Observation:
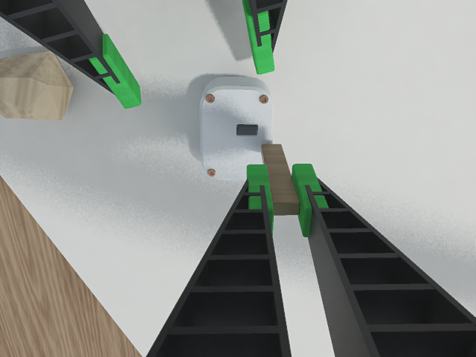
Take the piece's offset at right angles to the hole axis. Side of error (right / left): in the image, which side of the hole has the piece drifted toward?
Right
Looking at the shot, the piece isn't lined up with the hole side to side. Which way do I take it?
Left
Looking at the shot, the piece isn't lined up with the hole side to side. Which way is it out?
Right
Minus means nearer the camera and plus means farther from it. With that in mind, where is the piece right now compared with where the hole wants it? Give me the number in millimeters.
+11.1 mm
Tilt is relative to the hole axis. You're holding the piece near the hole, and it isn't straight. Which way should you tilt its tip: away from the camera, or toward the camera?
toward
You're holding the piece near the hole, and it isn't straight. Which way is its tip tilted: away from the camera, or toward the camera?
away
